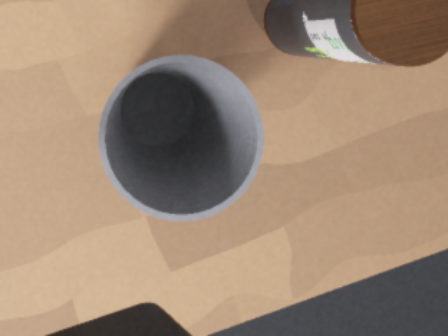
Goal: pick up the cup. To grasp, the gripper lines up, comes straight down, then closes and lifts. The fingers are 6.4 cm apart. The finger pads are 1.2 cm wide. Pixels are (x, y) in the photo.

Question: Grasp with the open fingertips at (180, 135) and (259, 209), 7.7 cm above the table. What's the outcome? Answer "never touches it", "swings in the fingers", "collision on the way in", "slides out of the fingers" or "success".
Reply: success
